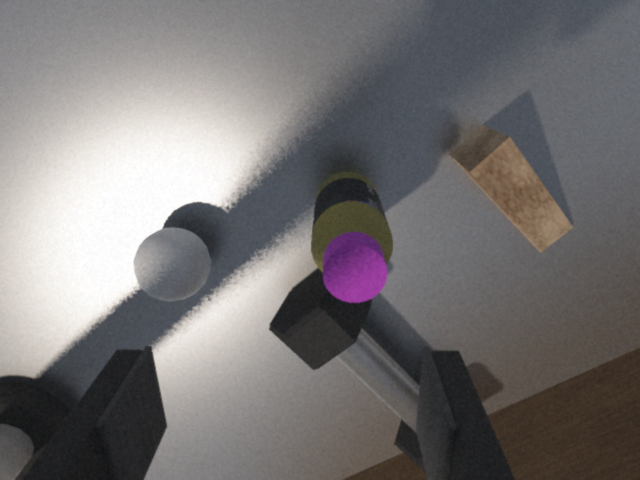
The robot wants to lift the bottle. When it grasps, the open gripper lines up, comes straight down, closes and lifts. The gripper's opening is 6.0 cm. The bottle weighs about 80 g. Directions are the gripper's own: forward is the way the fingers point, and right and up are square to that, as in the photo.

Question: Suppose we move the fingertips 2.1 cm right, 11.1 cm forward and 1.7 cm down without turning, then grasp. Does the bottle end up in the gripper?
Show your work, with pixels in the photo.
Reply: Open fingertips: [290, 254] and [416, 254]
Their height above the table: 7.9 cm
Way in: clear.
The fingers overlap it by 2.1 cm from their tips.
Width at the pads: 3.1 cm
Once gripped, the pads press on it about 25° from head-on.
Weight: about 80 g
Center of mass: [349, 228], 0.0 cm horizontally from the middle of where it's gripped
The pads can hold that.
Answer: Yes.
